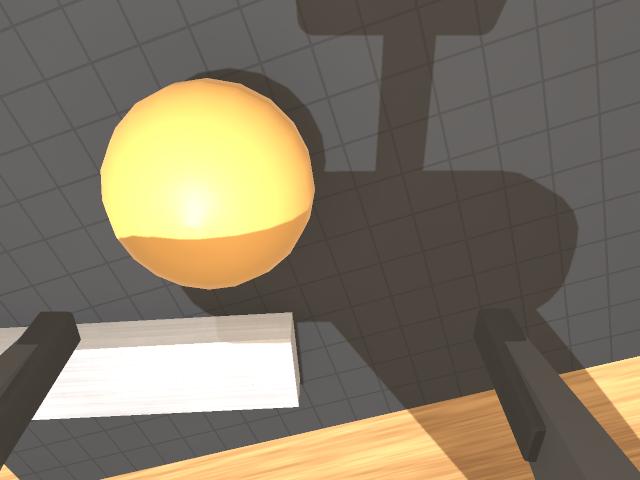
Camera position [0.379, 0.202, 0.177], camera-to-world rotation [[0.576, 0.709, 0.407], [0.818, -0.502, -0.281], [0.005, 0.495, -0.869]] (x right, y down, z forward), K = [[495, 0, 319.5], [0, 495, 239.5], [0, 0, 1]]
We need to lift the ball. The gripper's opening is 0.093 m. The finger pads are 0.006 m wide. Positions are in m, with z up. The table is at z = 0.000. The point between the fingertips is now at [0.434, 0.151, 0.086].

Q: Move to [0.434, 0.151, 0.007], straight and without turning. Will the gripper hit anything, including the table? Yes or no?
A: Yes

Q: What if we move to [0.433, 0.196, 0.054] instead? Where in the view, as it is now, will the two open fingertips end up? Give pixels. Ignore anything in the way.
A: [242, 165] and [594, 163]

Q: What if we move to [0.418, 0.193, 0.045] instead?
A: [201, 118] and [546, 116]

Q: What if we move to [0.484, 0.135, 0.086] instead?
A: [174, 463] and [501, 460]

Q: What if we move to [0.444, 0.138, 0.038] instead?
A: [134, 269] and [412, 267]

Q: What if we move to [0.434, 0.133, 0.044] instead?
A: [95, 266] and [388, 264]

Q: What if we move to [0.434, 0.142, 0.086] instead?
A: [52, 343] and [440, 340]

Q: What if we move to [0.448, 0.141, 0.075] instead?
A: [111, 348] and [455, 345]
